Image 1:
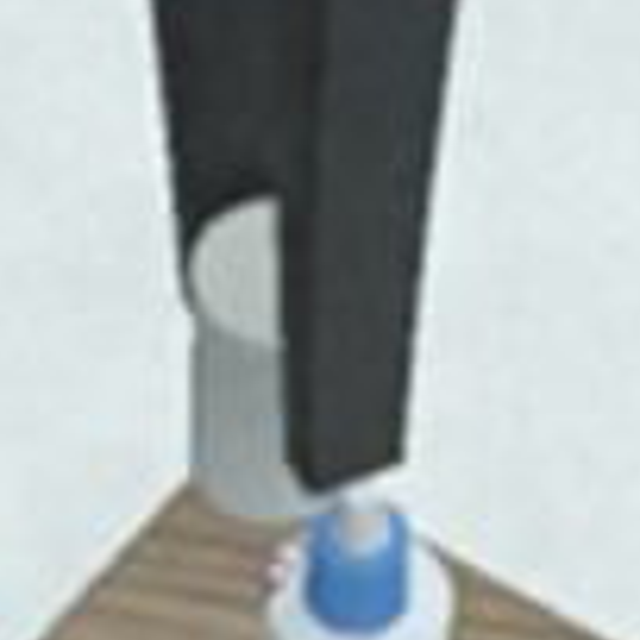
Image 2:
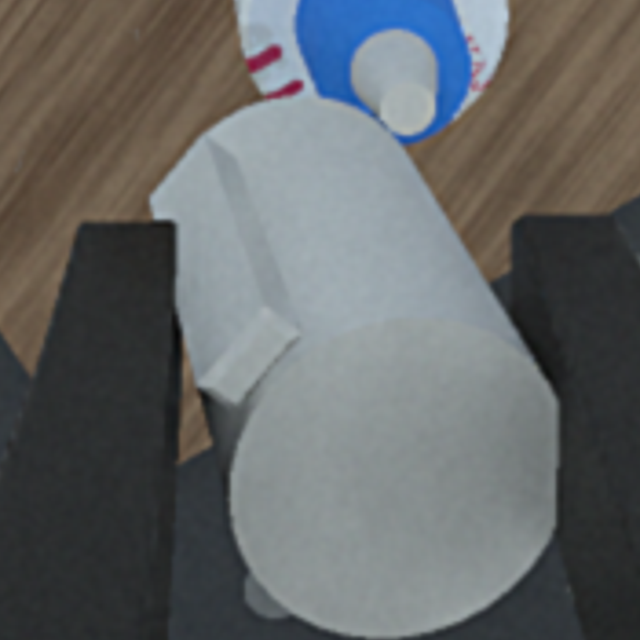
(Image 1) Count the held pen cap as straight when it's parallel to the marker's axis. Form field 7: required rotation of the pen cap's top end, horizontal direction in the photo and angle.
Left, 2.5°
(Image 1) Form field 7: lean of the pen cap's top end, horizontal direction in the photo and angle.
Right, 2.5°
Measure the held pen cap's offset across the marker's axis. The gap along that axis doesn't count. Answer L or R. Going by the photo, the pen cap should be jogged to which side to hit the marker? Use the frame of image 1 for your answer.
R
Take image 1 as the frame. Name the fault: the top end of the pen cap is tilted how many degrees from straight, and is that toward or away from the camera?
5.2 degrees toward the camera
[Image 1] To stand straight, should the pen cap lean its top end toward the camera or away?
away
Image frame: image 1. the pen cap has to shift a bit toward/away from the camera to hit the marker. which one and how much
toward, 3.6 mm
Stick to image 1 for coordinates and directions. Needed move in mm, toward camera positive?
3.6 mm
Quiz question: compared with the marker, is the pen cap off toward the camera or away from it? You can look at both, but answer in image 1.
Away from it
